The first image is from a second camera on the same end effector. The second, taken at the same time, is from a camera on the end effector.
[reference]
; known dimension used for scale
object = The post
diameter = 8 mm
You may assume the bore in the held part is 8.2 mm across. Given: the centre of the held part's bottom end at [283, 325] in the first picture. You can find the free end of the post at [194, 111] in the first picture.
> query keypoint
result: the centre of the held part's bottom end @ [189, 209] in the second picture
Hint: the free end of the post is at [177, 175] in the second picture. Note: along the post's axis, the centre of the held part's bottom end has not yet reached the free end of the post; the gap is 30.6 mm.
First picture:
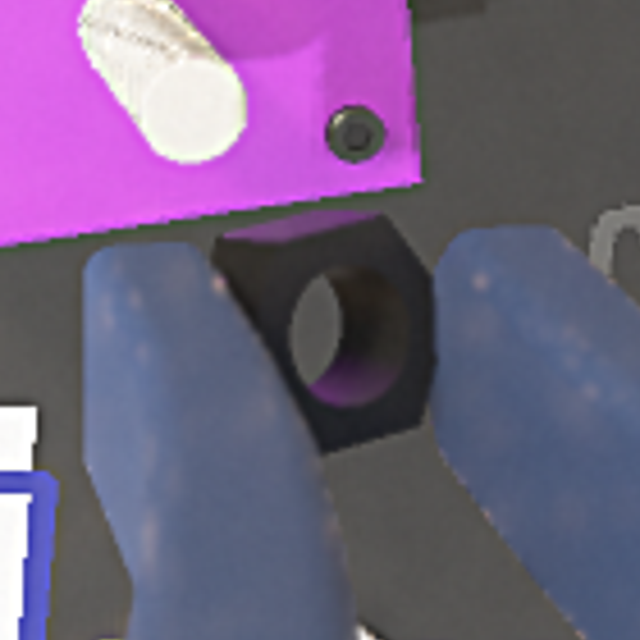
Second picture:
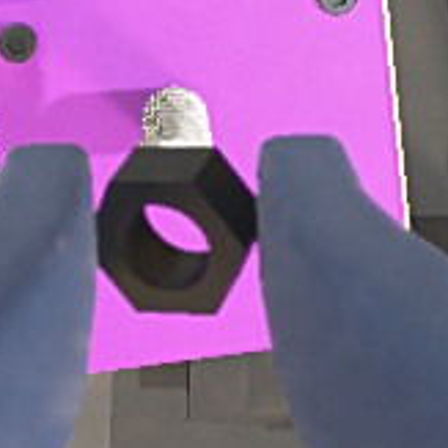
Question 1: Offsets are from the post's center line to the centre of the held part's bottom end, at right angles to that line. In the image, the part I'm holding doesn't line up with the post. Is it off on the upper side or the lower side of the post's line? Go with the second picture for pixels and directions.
upper
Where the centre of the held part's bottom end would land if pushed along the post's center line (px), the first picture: [182, 181]
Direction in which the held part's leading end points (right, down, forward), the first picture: [-0.35, -0.01, 0.94]
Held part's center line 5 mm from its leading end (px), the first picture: [332, 332]
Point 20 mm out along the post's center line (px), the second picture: [179, 231]
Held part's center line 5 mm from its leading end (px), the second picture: [169, 238]

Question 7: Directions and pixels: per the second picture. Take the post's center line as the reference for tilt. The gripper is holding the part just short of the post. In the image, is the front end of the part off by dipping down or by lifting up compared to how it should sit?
up

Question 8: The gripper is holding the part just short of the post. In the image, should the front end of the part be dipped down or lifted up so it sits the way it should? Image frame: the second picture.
down

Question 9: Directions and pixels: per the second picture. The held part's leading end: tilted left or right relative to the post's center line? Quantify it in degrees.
Right, 20 degrees
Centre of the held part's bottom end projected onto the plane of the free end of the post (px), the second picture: [184, 127]
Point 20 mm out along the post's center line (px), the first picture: [259, 192]

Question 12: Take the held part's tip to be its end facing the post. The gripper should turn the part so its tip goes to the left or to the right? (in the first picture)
So the tip goes to the right.

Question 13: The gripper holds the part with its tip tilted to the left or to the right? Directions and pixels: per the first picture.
The tip is tilted to the left.
